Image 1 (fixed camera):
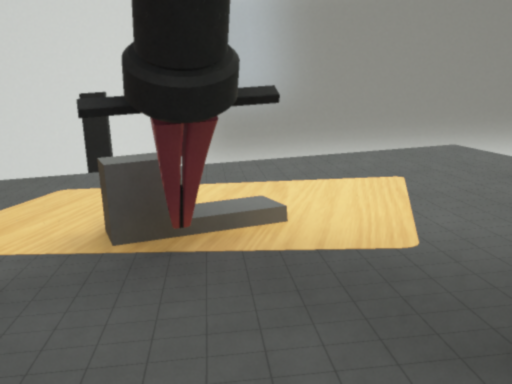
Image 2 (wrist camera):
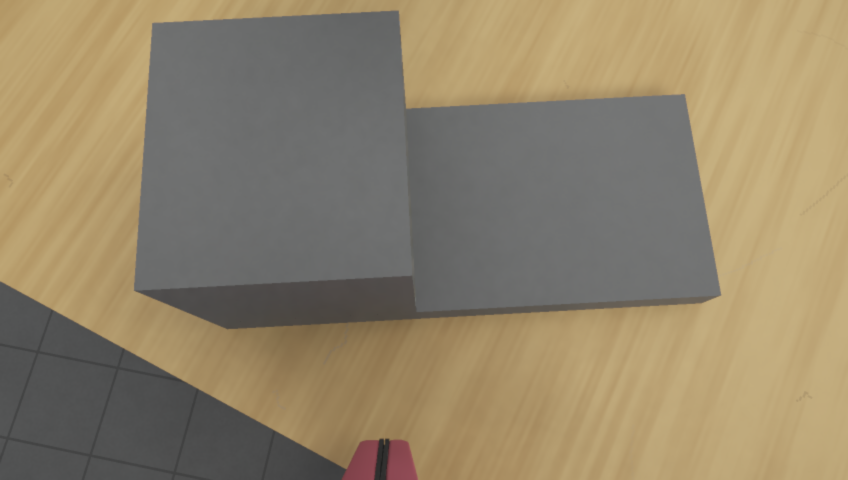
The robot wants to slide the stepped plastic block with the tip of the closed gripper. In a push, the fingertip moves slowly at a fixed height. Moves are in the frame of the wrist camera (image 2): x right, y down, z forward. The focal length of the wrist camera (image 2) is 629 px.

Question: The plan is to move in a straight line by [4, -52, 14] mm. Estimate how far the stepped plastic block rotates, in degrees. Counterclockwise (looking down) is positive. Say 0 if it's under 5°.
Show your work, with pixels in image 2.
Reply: The push goes from [384, 447] to [403, 222].
In image 2, it goes mostly up.
The center of mass is at [369, 194]. Projected to the push's height, it's at [372, 204].
The push's line passes right of the center of mass.
Pushing up, right of the center of mass, turns it counterclockwise.
Answer: 10

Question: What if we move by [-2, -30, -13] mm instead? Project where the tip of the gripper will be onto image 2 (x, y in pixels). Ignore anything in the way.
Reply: [369, 325]

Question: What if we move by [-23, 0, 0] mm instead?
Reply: [285, 447]

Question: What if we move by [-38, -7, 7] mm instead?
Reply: [227, 409]

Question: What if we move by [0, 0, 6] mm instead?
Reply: [386, 439]
